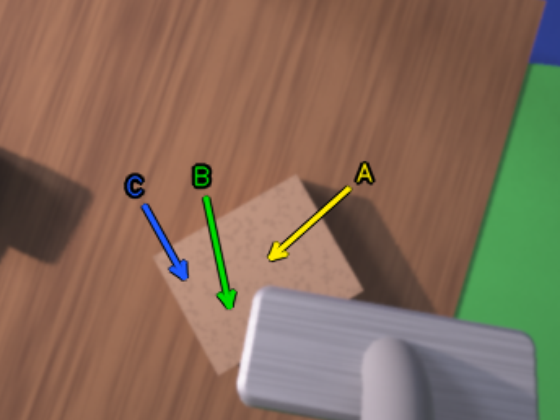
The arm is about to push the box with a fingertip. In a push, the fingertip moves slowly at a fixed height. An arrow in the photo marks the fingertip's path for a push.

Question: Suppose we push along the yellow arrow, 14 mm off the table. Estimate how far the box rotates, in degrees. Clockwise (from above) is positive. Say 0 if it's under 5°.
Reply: 0
